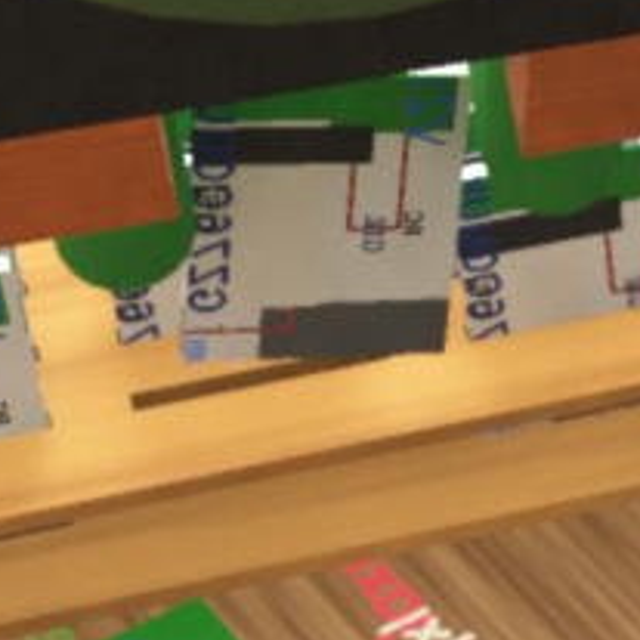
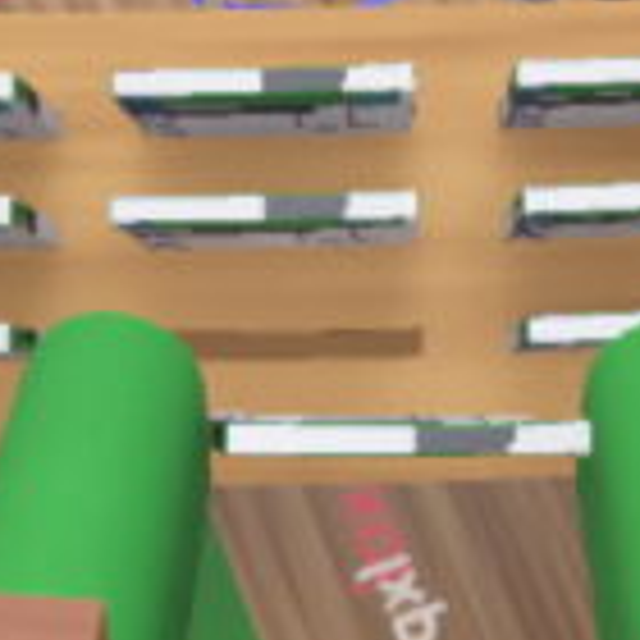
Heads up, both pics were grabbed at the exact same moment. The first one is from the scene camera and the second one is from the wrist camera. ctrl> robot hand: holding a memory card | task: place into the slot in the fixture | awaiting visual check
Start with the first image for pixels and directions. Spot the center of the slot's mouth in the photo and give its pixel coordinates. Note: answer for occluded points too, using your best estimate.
(261, 376)
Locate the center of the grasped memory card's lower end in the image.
(313, 352)
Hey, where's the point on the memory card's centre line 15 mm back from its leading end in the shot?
(323, 223)
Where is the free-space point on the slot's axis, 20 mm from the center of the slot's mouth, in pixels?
(230, 212)
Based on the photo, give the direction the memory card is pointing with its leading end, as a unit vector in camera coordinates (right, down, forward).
[-0.18, 0.79, 0.59]
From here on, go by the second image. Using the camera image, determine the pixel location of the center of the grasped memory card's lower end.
(336, 428)
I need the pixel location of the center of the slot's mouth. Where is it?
(282, 345)
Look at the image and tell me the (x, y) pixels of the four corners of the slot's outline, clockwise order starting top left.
(144, 332), (421, 327), (422, 357), (144, 361)
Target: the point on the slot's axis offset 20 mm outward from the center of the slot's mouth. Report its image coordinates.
(265, 337)
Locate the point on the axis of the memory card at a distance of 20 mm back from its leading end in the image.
(380, 435)
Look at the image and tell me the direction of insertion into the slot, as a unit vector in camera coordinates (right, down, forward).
[-0.01, 0.29, 0.96]
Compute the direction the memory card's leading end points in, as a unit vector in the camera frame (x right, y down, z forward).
[-0.20, 0.29, 0.94]
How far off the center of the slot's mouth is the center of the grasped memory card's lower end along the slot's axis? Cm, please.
0.8 cm
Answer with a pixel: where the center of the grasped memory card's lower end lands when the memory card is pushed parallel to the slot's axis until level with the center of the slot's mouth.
(339, 427)
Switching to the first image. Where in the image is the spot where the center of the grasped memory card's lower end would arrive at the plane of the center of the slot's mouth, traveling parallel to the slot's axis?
(324, 414)
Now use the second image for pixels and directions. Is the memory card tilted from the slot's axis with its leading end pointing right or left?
Left
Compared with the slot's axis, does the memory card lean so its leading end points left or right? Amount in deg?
Left, 11 degrees
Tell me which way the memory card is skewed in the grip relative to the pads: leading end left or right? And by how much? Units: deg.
Left, 11 degrees
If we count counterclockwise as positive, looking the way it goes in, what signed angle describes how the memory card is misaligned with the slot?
-2°
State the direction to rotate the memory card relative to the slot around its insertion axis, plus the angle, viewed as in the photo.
counterclockwise, 2°
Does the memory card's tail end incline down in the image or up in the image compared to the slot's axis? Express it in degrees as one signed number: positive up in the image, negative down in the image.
0
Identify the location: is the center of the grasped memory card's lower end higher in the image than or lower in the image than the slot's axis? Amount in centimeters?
Lower, 0.7 cm
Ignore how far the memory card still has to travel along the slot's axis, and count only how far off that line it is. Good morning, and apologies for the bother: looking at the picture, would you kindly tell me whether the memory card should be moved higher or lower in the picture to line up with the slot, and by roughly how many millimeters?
Higher, by 7 mm
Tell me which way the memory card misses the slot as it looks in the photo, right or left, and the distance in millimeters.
Right, 5 millimeters
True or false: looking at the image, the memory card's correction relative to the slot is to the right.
False
